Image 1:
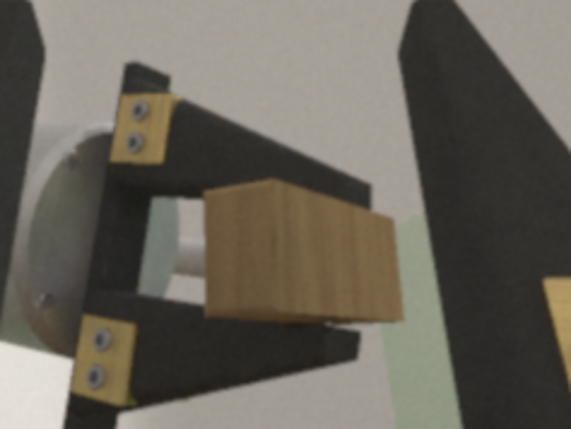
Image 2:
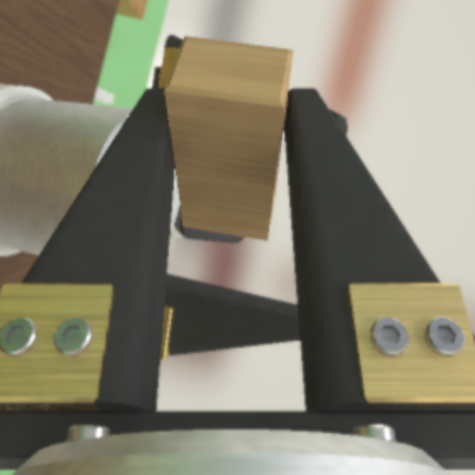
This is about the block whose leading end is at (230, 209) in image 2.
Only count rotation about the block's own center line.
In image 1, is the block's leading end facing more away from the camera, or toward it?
Toward
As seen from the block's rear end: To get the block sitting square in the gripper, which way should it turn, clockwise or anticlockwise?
Anticlockwise
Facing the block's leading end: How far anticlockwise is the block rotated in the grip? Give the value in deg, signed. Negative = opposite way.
11
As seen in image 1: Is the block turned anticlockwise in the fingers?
Yes
